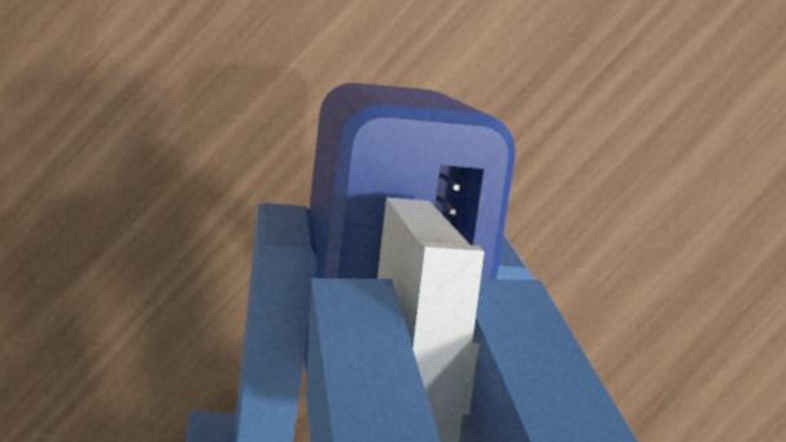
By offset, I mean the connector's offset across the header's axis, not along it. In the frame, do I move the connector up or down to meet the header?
up

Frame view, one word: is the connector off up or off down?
down

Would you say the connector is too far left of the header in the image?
Yes

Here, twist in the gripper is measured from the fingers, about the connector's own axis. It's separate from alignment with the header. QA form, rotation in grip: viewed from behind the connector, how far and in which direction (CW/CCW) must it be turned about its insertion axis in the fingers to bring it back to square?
4° CCW

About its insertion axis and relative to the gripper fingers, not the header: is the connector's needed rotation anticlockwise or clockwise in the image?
anticlockwise

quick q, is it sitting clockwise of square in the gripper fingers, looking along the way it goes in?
yes
